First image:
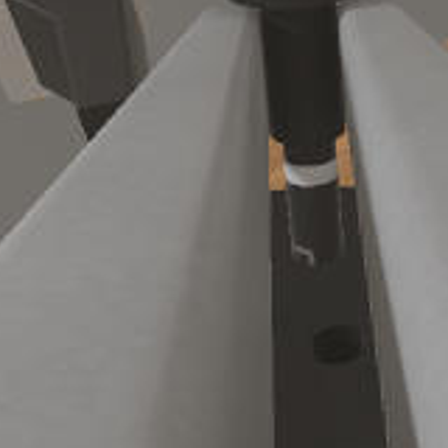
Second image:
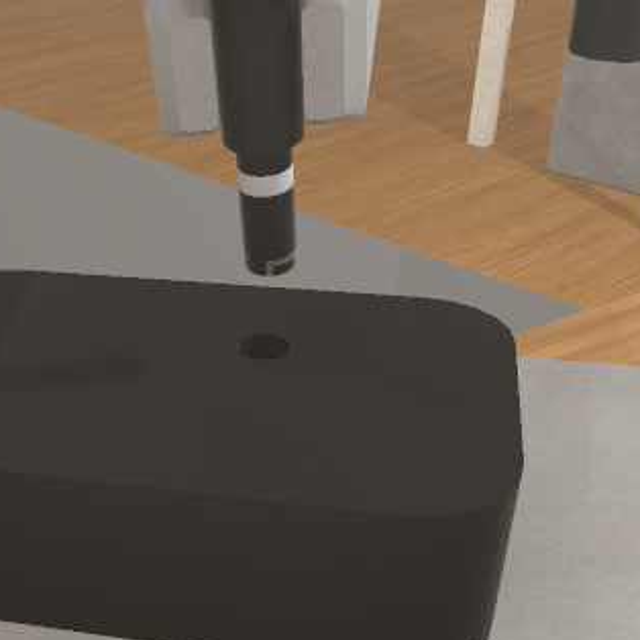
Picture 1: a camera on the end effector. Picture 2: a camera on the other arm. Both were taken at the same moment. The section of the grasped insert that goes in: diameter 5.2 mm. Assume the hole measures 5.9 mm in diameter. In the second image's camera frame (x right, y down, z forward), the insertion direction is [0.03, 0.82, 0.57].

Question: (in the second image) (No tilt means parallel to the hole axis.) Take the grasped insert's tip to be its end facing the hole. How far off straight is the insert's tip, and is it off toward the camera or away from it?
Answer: 10°, away from the camera
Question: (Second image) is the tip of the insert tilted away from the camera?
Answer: yes
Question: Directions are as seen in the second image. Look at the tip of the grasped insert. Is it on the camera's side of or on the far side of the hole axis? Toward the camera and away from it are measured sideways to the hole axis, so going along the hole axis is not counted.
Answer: Camera's side
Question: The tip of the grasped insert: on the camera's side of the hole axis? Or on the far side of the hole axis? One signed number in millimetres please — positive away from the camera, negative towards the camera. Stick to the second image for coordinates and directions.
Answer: -2.2
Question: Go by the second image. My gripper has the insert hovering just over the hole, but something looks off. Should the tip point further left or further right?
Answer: Further left.
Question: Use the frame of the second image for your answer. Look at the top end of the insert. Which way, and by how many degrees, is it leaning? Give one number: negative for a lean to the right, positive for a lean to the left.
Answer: +4°
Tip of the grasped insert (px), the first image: (318, 253)
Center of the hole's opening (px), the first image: (337, 344)
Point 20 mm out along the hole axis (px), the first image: (308, 188)
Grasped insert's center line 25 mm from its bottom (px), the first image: (298, 16)
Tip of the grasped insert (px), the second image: (270, 262)
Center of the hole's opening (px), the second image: (264, 346)
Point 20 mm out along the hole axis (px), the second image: (269, 159)
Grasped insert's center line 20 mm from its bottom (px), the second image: (258, 63)
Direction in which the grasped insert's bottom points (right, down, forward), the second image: [0.13, 0.71, 0.70]
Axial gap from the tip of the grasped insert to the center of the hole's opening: 10.4 mm
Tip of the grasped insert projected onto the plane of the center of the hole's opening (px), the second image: (268, 356)
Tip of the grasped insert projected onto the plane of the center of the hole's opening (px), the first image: (332, 331)
